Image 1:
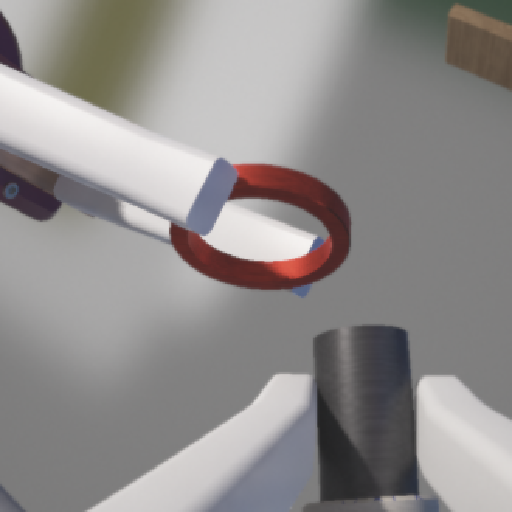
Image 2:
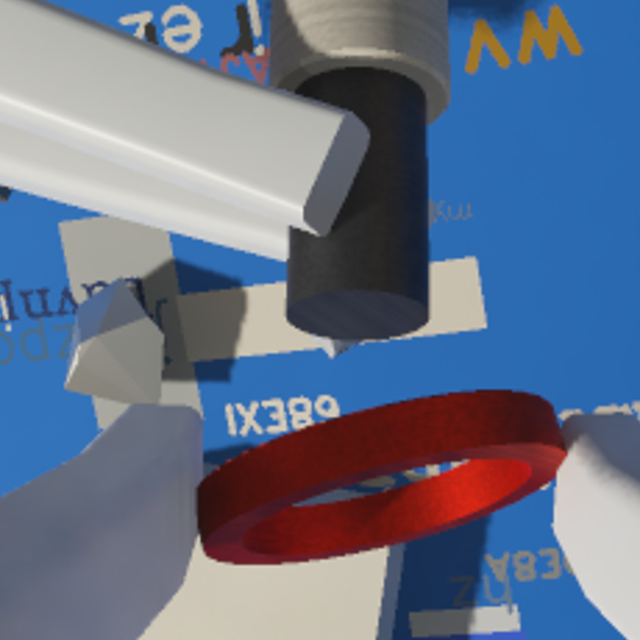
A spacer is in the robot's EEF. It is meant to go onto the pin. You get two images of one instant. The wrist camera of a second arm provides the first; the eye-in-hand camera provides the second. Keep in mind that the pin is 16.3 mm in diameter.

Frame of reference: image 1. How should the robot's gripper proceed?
Swing the spacer's back end 5 deg left and 14 deg toward the camera, pivoting on its leading end. Move the spacer 17 mm right and 9 mm toward the camera. Then guide it straight on.
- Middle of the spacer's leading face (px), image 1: (259, 243)
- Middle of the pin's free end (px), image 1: (360, 337)
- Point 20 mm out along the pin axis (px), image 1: (352, 229)
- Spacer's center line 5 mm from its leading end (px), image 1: (261, 222)
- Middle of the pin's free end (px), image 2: (357, 316)
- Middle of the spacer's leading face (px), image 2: (374, 459)
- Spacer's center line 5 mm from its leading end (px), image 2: (387, 509)
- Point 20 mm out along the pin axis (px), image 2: (354, 490)
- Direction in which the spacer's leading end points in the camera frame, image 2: [-0.19, -0.85, 0.48]
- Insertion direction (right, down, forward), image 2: [0.06, -0.88, 0.47]
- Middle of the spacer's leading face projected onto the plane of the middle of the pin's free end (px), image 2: (377, 248)
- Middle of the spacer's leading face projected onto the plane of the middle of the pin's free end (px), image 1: (262, 354)
